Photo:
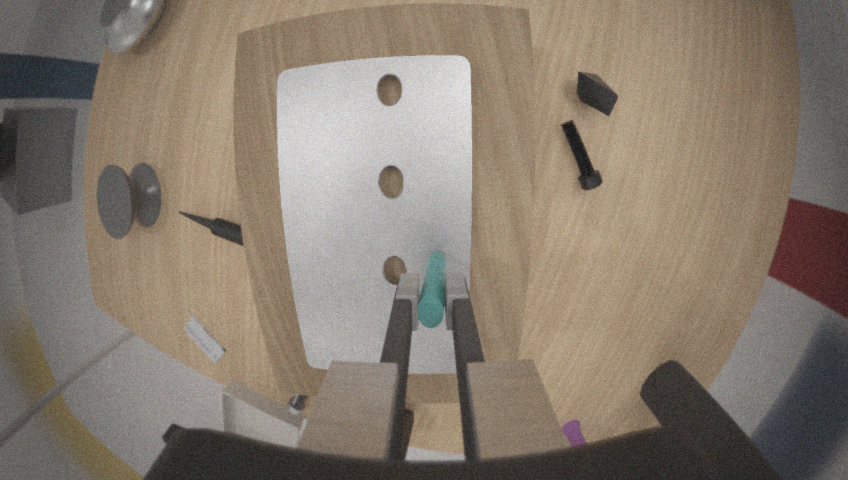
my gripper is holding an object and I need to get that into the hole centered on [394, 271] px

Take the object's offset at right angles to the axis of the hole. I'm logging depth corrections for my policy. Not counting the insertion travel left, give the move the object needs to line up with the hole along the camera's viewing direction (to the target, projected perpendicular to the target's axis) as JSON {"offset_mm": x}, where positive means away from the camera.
{"offset_mm": 7.9}
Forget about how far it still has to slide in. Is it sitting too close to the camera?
Yes
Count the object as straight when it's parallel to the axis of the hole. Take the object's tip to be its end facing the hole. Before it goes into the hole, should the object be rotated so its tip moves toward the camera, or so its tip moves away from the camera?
It should be rotated so its tip moves away from the camera.
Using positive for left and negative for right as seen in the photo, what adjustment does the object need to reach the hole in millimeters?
+21.9 mm
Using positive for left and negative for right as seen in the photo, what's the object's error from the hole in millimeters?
-21.9 mm
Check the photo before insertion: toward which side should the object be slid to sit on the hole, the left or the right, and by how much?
The left, 21.9 mm
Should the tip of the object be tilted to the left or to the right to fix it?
The tip should be tilted to the left.
